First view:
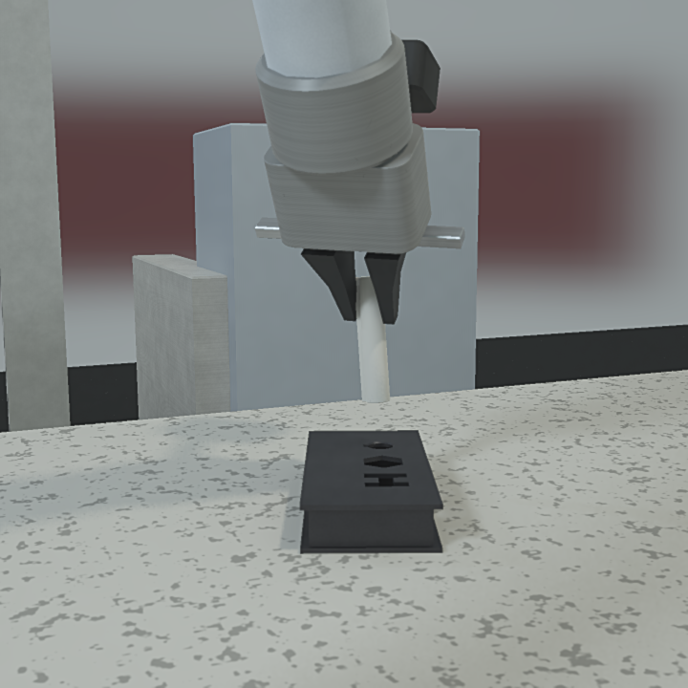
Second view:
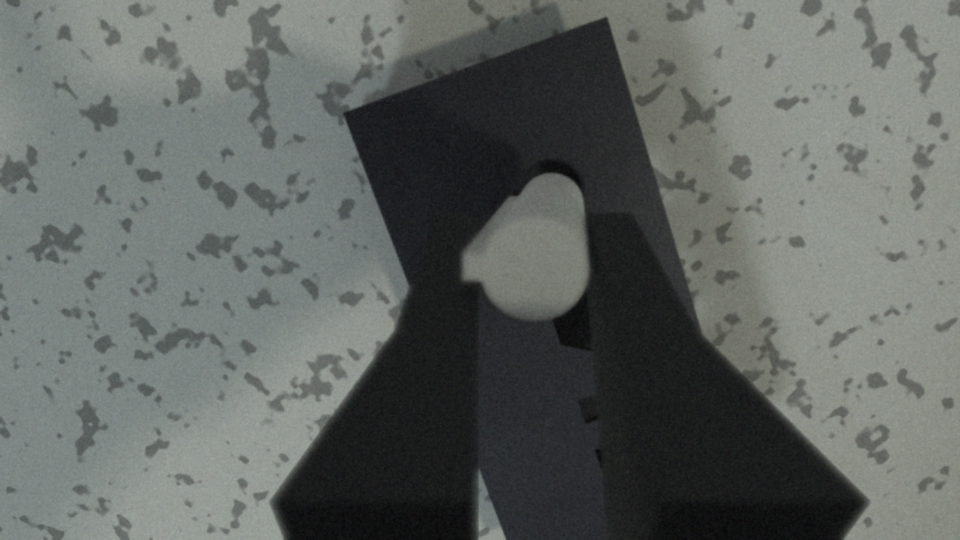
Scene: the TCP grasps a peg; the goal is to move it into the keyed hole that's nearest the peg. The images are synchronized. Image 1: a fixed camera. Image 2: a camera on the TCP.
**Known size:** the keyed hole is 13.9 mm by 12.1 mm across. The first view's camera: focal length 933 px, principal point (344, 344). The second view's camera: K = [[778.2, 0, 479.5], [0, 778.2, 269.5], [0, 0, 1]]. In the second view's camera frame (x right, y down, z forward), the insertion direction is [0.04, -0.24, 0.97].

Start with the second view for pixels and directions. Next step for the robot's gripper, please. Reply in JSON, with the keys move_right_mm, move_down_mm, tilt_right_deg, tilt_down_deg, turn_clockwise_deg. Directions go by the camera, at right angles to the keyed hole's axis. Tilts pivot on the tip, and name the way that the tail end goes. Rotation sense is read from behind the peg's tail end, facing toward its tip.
{"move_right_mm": 1.3, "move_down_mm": 0.4, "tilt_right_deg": 5, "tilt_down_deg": 2, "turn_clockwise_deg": -19}
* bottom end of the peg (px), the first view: (378, 401)
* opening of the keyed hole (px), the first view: (380, 445)
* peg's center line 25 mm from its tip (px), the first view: (374, 349)
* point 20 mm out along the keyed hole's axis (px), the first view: (380, 404)
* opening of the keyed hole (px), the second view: (552, 190)
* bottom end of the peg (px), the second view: (551, 205)
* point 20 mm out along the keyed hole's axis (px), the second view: (558, 206)
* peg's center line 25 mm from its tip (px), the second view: (546, 224)
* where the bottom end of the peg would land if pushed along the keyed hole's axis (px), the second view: (546, 188)
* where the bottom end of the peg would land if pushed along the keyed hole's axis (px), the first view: (378, 444)
